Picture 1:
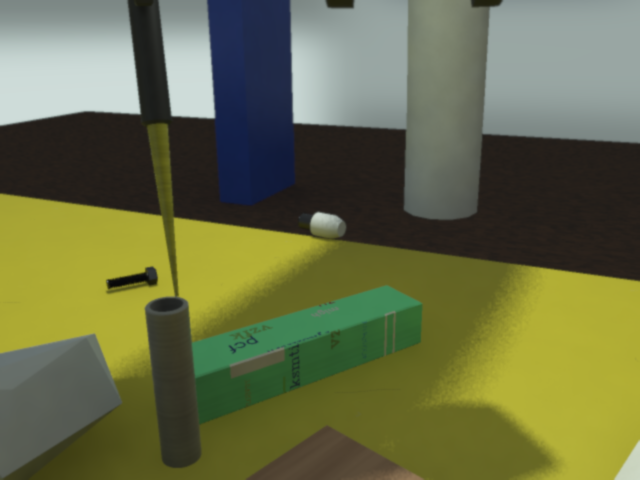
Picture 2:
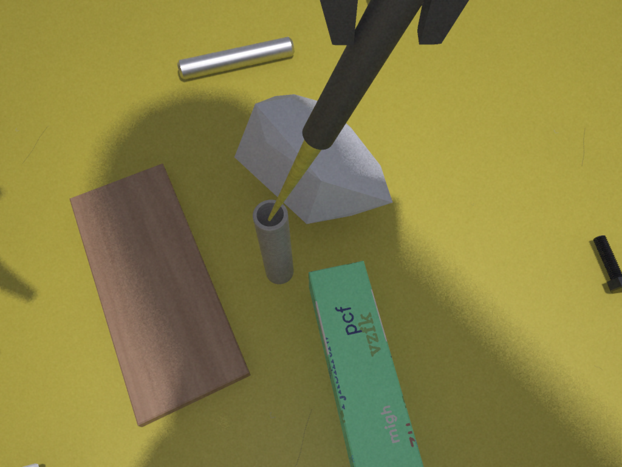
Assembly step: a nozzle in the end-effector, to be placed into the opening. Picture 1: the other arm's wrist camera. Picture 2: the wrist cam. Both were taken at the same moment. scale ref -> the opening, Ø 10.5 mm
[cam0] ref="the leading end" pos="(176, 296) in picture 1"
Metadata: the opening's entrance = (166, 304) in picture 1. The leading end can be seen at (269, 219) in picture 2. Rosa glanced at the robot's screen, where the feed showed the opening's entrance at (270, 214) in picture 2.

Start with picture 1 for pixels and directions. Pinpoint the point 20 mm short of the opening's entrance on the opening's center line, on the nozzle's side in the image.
(160, 245)

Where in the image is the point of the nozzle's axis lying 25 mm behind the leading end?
(167, 218)

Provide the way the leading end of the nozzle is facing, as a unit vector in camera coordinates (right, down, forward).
[0.11, 0.99, 0.01]

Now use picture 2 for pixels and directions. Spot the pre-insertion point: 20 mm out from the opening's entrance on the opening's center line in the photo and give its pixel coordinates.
(265, 186)

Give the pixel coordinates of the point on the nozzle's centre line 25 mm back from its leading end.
(287, 187)

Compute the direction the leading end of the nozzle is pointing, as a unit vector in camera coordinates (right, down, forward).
[-0.32, 0.41, 0.86]

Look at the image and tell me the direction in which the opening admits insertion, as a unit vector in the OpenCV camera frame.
[0.01, 0.45, 0.89]

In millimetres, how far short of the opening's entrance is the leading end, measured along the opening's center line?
2 mm

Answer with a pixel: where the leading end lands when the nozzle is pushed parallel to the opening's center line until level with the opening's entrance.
(269, 222)

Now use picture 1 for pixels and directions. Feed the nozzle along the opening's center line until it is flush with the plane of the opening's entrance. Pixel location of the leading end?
(177, 302)

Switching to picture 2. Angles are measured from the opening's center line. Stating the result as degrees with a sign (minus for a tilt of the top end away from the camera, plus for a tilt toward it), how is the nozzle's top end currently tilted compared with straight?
+5°

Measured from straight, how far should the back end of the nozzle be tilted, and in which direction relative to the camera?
5°, away from the camera

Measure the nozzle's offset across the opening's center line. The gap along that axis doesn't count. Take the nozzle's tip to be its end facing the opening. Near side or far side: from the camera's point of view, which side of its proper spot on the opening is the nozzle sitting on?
Near side

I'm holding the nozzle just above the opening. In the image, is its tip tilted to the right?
No

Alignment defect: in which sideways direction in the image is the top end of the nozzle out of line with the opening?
Right

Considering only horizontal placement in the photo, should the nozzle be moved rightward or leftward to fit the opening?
It should be moved rightward.

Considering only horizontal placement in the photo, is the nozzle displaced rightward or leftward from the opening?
It's displaced leftward.
